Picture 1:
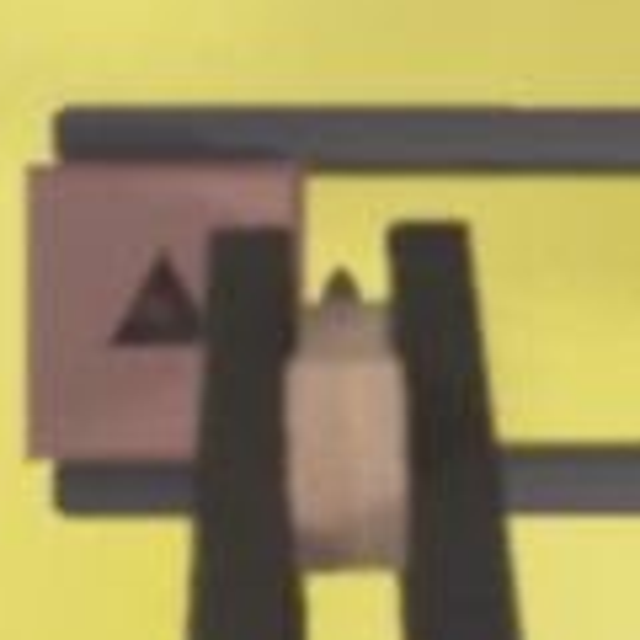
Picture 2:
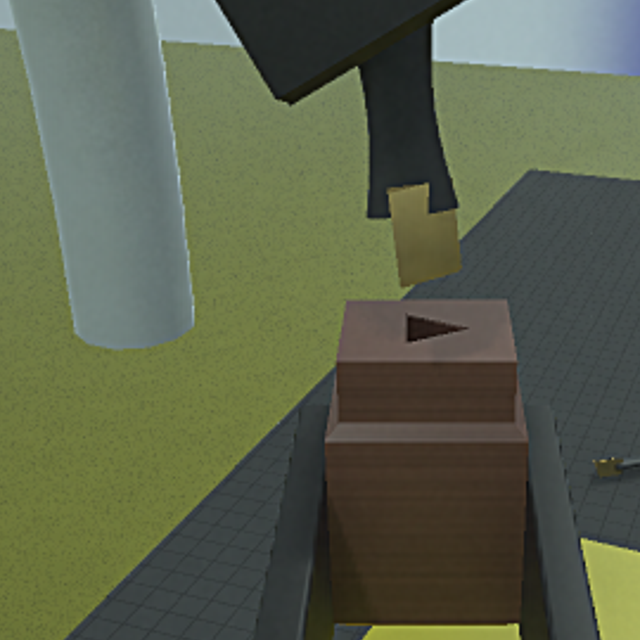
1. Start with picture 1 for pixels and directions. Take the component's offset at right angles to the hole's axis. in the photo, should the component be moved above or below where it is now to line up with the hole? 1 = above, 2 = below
1
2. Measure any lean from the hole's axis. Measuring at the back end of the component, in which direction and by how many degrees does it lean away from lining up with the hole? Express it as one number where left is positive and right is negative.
+3°
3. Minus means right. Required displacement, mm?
12 mm
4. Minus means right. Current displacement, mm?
-12 mm
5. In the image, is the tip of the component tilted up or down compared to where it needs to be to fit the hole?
up
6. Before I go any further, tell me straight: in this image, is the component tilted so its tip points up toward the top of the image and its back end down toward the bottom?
Yes
